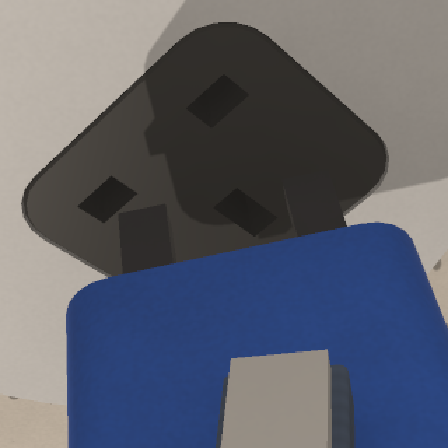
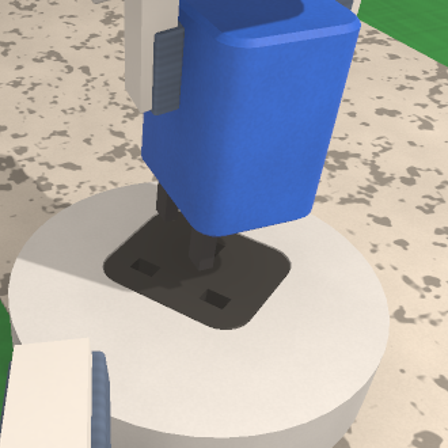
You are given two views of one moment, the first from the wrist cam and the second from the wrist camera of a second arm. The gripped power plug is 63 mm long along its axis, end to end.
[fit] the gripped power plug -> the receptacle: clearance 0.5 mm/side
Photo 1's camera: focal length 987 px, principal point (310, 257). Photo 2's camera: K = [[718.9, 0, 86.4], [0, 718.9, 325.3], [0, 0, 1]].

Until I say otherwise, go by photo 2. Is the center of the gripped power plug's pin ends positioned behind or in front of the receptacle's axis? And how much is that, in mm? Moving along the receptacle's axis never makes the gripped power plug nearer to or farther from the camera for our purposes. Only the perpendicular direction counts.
behind, 4 mm

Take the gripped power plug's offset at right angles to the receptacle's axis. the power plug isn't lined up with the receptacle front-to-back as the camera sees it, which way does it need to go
forward, toward the camera

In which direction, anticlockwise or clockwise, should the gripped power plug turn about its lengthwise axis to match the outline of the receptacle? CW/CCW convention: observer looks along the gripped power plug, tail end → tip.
anticlockwise
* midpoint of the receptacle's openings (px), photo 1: (209, 187)
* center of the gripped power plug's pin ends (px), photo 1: (237, 251)
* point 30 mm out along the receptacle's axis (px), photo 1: (238, 340)
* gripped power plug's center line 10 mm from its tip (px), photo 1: (247, 301)
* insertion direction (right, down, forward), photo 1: [-0.19, -0.67, 0.71]
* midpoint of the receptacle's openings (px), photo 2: (196, 264)
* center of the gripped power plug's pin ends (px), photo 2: (214, 231)
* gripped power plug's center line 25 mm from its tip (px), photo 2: (226, 151)
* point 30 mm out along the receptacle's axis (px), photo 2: (209, 172)
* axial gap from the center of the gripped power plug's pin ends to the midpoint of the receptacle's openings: 9 mm
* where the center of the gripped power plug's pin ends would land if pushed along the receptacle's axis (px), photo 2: (210, 256)
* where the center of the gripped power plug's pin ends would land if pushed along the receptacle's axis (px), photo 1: (229, 210)
